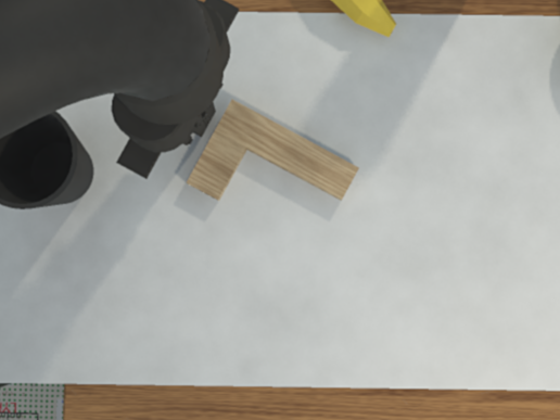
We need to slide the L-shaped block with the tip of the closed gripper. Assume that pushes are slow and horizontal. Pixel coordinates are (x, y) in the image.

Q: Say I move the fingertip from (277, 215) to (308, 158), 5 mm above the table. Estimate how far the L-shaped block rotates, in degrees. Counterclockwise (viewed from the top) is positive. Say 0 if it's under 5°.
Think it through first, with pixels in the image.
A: In the image, it goes mostly up.
The center of mass is at (266, 154).
The push's line passes right of the center of mass.
Pushing up, right of the center of mass, turns it counterclockwise.
Answer: 25
